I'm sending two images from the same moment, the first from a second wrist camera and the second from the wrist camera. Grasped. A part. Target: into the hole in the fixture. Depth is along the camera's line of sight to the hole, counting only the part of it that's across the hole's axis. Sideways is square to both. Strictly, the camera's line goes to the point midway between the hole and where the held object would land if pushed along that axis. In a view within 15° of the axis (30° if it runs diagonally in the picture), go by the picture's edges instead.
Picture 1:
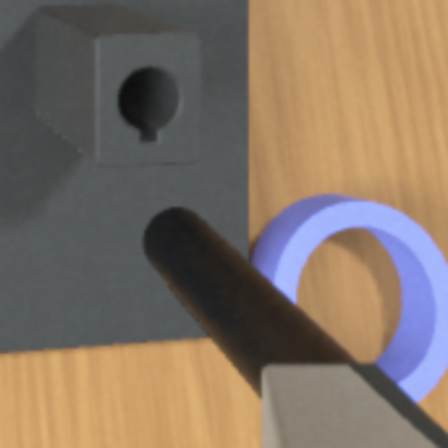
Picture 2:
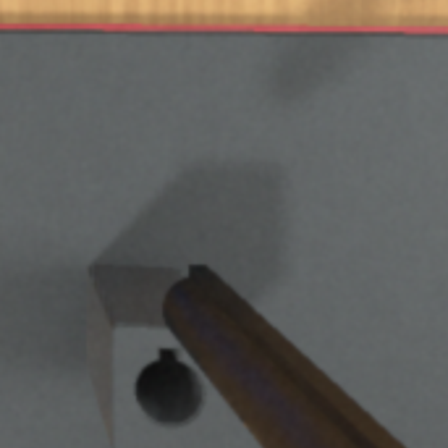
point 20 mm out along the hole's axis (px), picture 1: (230, 146)
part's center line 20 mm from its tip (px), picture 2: (263, 381)
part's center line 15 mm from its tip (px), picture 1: (230, 297)
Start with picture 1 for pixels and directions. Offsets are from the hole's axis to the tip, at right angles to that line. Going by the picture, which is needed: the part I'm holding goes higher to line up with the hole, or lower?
higher
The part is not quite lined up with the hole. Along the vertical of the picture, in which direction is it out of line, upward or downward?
Downward
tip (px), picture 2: (196, 308)
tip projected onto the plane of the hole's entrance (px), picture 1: (141, 210)
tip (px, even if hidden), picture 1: (175, 239)
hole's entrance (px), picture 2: (169, 392)
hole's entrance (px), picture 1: (150, 100)
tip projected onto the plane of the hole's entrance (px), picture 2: (178, 282)
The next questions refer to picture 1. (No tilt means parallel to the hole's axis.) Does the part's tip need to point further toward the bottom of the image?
Yes
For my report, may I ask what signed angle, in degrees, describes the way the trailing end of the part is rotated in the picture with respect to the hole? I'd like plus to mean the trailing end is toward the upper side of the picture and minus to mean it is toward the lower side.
-3°
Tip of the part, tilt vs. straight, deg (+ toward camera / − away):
-4°
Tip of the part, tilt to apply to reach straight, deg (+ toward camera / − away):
4°
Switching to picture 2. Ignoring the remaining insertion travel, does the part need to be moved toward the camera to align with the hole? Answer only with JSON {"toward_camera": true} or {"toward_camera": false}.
{"toward_camera": false}
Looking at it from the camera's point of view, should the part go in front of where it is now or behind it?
behind
